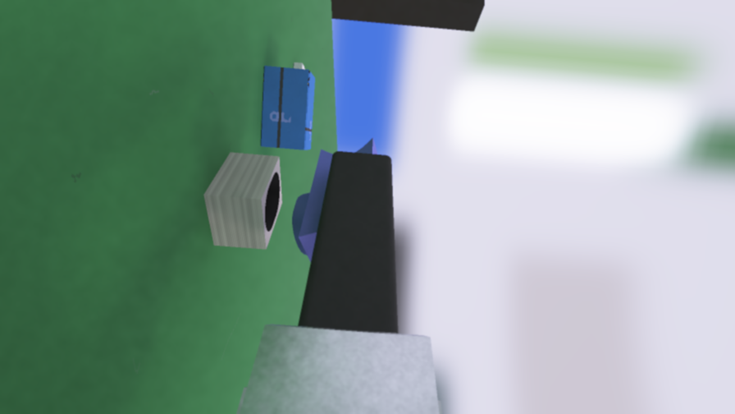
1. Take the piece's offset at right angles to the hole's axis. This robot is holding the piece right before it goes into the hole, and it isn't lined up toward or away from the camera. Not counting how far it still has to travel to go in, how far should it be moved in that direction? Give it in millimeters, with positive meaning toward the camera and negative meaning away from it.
-11 mm
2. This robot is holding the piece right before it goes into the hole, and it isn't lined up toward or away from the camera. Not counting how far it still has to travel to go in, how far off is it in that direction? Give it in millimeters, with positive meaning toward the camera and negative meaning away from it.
+11 mm
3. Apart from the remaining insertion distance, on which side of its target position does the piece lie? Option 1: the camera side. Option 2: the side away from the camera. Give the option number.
1
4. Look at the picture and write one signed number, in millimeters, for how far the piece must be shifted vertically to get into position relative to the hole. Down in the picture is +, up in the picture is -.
-9 mm
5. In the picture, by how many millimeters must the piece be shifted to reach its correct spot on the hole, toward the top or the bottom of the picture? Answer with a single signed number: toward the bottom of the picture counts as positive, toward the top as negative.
-9 mm
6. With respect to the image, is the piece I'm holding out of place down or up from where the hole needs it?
down
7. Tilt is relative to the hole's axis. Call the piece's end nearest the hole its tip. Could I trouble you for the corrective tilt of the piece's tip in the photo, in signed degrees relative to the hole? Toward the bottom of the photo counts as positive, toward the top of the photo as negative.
-15°
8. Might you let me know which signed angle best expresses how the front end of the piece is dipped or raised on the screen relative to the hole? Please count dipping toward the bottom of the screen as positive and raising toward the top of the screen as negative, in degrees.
+15°
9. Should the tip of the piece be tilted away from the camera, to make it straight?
No
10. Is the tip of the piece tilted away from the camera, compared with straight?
Yes
